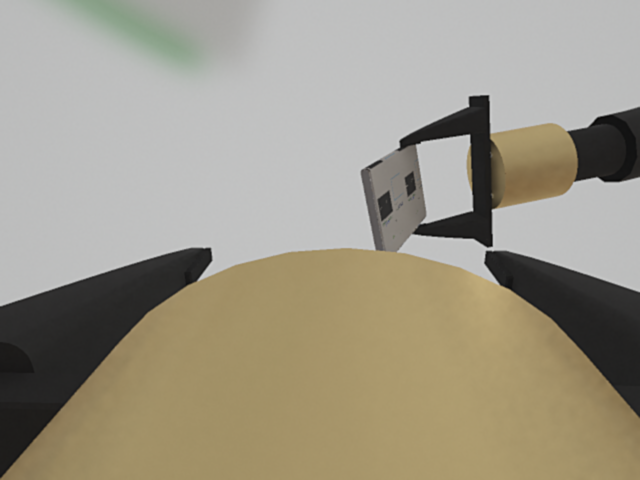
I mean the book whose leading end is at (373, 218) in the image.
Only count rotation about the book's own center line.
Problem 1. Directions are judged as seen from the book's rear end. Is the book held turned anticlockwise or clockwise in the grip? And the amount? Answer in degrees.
clockwise, 4°
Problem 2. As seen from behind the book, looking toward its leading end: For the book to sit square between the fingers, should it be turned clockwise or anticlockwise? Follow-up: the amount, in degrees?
anticlockwise, 4°
